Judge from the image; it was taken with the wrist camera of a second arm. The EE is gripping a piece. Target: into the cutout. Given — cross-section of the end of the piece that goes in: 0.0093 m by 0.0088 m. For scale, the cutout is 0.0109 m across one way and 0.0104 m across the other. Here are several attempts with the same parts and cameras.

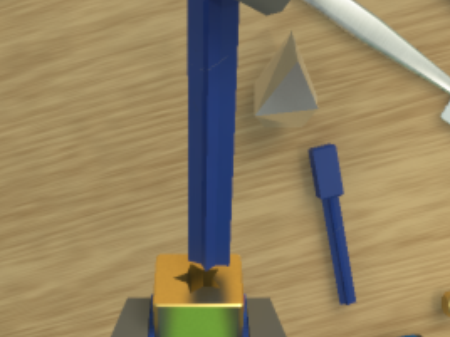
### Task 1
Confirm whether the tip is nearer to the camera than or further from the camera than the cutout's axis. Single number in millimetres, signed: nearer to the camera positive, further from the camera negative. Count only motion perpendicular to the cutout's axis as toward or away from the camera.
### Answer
-2.2
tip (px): (210, 260)

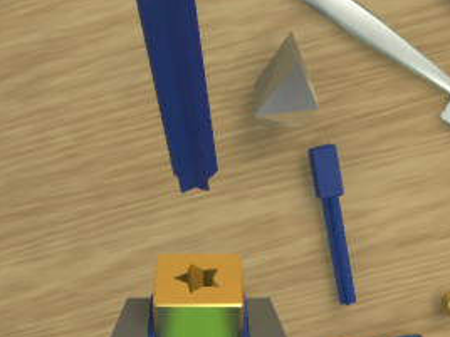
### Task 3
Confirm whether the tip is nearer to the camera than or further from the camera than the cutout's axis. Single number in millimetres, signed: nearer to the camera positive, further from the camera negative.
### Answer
-4.2
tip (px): (195, 178)

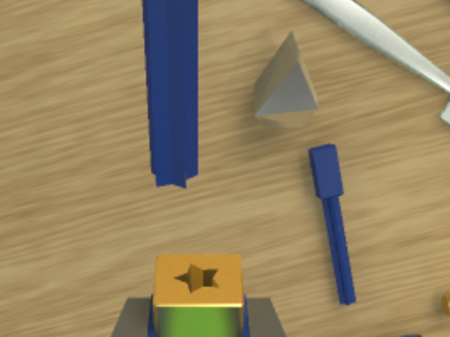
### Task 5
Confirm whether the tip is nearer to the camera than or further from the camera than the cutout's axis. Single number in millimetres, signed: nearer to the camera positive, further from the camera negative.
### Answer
2.2
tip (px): (173, 177)

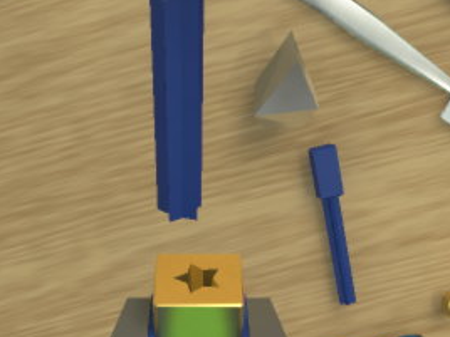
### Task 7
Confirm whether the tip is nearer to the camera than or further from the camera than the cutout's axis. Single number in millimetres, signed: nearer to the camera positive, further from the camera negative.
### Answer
-1.4
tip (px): (180, 211)

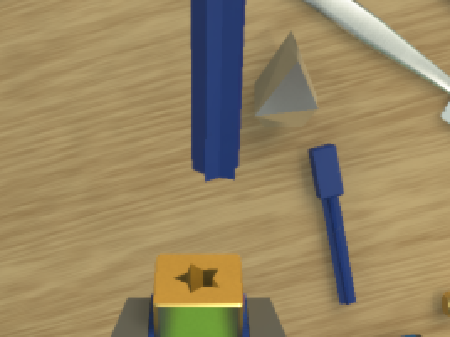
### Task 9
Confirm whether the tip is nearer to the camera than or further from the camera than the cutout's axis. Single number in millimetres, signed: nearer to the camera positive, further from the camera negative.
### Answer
1.9
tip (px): (216, 171)
